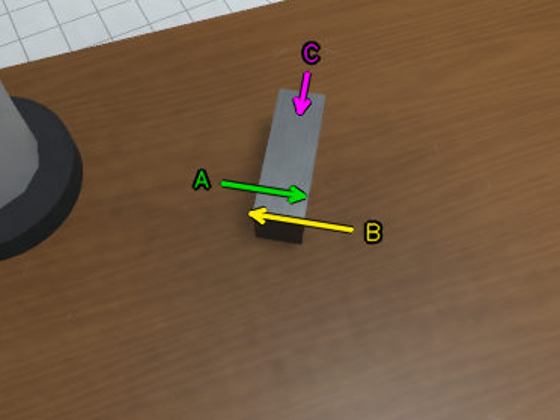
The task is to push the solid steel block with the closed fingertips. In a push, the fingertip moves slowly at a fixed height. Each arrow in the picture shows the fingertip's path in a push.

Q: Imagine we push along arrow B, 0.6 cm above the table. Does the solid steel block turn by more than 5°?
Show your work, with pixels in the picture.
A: The push goes from (351, 229) to (251, 213).
In the picture, it goes mostly left.
The center of mass is at (290, 165). Projected to the push's height, it's at (290, 174).
The push's line passes below the center of mass.
Pushing left, below the center of mass, turns it clockwise.
Answer: Yes
